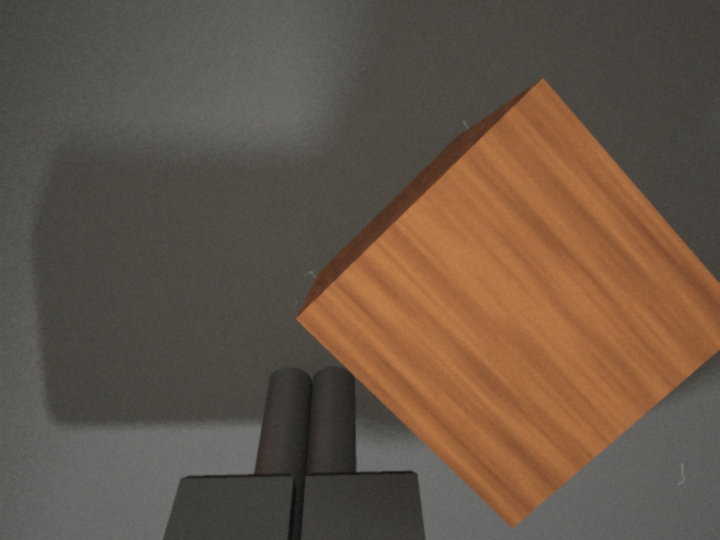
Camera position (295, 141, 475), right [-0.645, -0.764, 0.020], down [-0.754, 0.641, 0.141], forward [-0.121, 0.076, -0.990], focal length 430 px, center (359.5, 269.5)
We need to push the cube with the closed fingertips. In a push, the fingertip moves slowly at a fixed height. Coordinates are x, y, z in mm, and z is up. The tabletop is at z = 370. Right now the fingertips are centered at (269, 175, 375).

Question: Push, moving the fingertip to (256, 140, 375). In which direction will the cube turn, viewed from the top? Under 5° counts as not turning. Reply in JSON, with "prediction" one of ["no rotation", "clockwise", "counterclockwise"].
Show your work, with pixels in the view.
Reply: The push goes from (312, 383) to (458, 333).
In the view, it goes mostly right.
The center of mass is at (478, 289). Projected to the push's height, it's at (456, 275).
The push's line passes below the center of mass.
Pushing right, below the center of mass, turns it counterclockwise.
Answer: {"prediction": "counterclockwise"}
